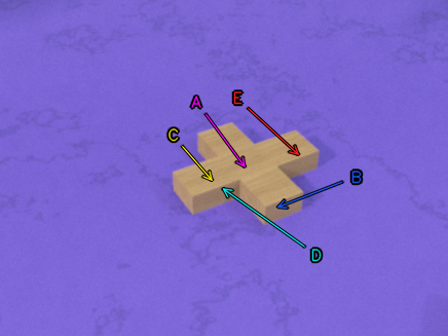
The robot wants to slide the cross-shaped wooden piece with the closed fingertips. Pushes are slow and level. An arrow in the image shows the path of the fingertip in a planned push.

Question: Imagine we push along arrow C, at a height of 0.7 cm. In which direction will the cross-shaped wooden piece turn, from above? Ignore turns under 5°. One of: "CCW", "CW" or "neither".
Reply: CCW
